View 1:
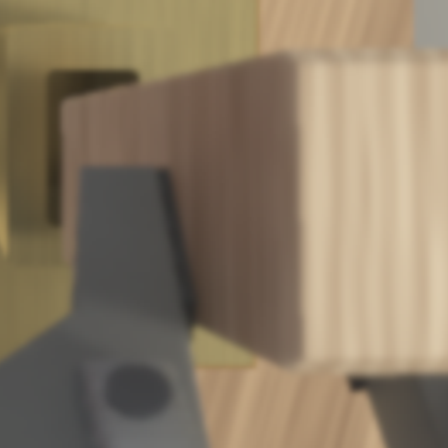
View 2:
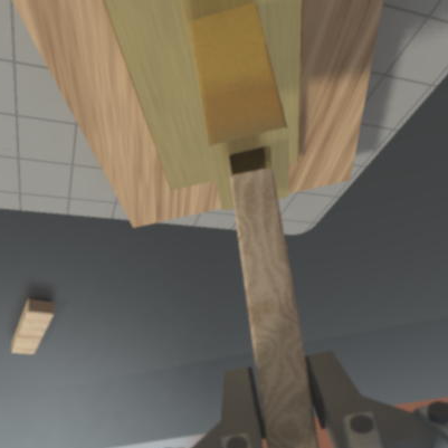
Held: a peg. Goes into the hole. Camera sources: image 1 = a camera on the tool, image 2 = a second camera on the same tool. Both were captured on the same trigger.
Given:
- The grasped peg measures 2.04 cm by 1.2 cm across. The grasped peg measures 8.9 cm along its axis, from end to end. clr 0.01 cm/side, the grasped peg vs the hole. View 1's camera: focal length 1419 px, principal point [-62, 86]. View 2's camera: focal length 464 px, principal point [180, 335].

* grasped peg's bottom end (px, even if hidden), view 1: [109, 181]
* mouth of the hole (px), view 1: [92, 147]
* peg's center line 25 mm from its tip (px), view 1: [152, 186]
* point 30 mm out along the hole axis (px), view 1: [131, 174]
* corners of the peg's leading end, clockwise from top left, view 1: [68, 107], [147, 107], [149, 254], [70, 255]
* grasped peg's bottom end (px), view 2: [253, 189]
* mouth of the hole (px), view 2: [251, 173]
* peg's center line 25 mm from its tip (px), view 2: [264, 265]
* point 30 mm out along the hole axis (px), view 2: [268, 255]
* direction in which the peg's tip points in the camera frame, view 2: [-0.09, -0.96, 0.28]
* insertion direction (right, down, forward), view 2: [-0.10, -0.92, 0.38]
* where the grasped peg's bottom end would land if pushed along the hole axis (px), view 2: [248, 167]
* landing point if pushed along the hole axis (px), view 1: [99, 173]
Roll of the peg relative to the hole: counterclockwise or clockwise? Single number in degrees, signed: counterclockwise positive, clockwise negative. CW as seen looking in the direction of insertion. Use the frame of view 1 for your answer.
0
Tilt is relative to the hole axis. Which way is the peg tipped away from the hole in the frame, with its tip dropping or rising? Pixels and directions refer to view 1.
dropping
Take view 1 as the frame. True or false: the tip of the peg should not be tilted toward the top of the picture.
False
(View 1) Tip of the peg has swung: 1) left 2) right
1
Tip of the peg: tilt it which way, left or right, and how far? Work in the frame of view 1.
2° to the right
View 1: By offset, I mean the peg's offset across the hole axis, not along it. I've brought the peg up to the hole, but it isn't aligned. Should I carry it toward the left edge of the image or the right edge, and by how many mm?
The left edge, 0.8 mm
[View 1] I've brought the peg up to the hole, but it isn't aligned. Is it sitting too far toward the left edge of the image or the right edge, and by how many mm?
The right edge, 0.8 mm
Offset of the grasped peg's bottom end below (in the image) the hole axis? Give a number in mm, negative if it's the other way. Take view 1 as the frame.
3.3
